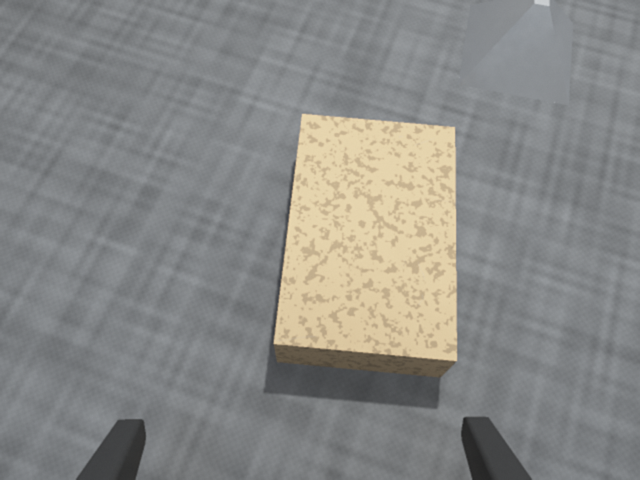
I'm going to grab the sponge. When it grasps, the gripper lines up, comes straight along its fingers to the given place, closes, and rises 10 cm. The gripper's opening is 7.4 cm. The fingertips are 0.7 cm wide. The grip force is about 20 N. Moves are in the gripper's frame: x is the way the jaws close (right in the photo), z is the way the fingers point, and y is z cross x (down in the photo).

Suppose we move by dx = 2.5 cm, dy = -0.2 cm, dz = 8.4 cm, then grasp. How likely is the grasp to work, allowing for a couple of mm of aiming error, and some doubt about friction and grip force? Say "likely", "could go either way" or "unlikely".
could go either way
